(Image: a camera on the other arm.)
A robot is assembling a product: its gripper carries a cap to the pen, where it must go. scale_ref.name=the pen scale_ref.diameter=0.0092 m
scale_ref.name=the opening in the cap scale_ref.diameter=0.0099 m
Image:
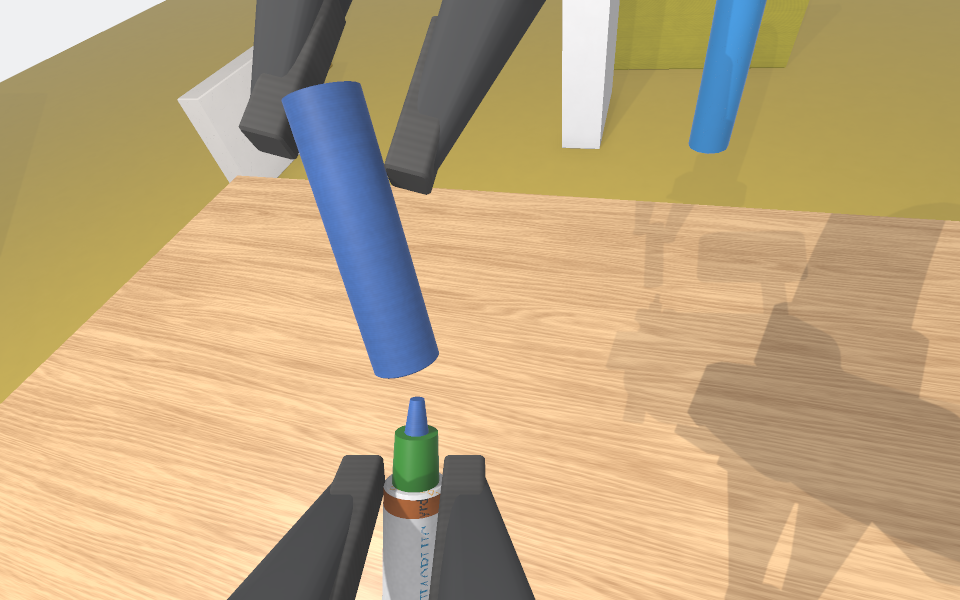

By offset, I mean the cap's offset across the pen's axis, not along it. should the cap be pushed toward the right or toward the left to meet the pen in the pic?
toward the right
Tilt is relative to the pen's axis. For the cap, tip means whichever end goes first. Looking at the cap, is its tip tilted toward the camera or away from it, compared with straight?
away
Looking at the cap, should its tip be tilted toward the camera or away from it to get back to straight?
toward
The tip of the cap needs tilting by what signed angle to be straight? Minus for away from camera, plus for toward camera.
+8.4°
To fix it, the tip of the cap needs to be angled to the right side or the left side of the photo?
It needs to be angled to the left side.
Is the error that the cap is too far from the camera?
Yes
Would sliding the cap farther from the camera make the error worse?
Yes
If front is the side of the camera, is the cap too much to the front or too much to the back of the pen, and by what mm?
Too much to the back, 5 mm.
